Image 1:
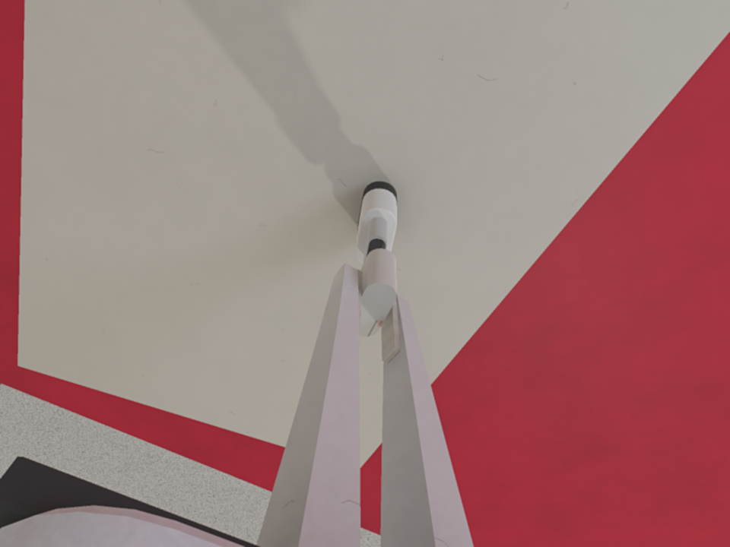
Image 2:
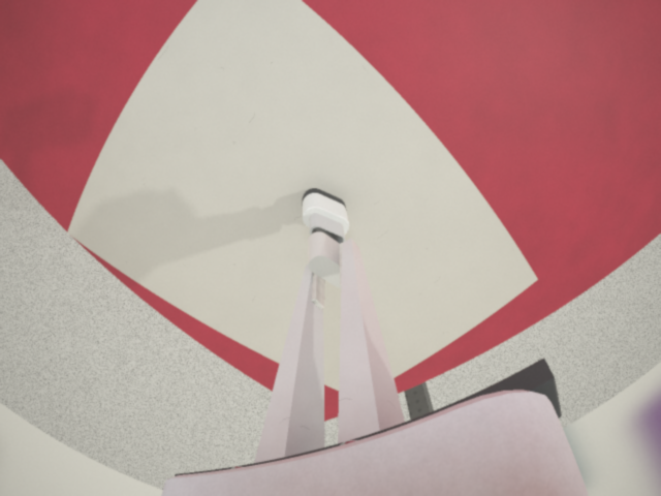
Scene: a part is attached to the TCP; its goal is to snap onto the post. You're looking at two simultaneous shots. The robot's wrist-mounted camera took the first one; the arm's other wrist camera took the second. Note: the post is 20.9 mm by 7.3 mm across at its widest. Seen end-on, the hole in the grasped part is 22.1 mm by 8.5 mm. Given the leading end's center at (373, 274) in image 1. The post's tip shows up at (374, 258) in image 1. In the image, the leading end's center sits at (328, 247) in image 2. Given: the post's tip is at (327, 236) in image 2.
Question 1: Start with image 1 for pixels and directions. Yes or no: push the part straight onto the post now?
No. Twist the part 12° anticlockwise, as seen from its back end. Then slide it straight on.

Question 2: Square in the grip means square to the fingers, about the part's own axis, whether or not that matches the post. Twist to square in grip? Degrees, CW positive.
+14°

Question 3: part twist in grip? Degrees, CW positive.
-14°

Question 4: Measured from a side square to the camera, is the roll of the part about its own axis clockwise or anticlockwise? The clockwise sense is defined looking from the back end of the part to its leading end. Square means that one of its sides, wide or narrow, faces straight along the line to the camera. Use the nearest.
Clockwise
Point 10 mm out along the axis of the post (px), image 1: (373, 274)
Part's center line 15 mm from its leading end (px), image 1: (372, 300)
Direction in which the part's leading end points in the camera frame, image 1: [0.04, -0.59, 0.81]
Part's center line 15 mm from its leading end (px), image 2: (330, 265)
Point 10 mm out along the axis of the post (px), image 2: (328, 247)
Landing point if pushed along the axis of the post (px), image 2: (327, 236)
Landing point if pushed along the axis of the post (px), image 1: (374, 258)

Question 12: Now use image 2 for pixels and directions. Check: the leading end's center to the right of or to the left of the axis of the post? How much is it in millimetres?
0 mm
